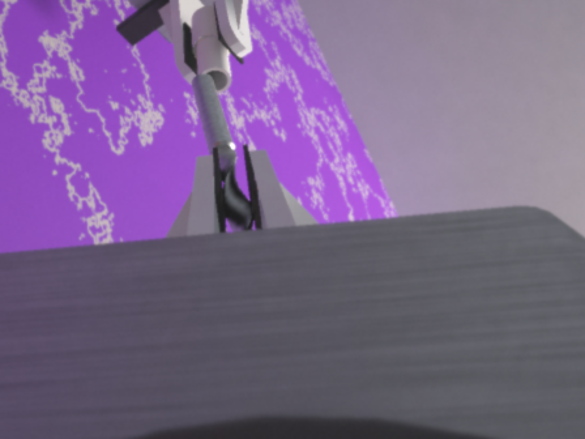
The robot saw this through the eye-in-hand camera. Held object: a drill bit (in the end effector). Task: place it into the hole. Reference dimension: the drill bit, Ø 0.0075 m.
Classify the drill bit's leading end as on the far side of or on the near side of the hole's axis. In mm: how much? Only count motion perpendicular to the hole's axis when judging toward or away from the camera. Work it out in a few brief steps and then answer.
Leading end at (201, 81), hole at (215, 80)
Gap along the axis ≈ 4.6 mm
Pushed straight in, it lands at (201, 73)
Its miss has a component of 8.8 px to the near side
Scale that way ≈ 2.3 px/mm
Offset = 8.8 / 2.3 = 3.8 mm
So: 3.8 mm to the near side
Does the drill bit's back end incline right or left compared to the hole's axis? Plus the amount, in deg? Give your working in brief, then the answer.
Leading end at (201, 81)
50 mm back along its center line: (235, 197)
If it were straight, that would be at (210, 197)
The difference has a component of 24.7 px right
At about 3.86 px/mm, that's 24.7 / 3.86 = 6.4 mm
Its back end leans asin(6.4 / 50) = 7° that way, so its leading end points left
So: 7° right
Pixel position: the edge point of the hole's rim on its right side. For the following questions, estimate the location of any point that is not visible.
(227, 79)
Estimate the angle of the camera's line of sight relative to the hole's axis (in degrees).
37
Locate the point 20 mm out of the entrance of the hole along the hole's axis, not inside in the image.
(219, 118)
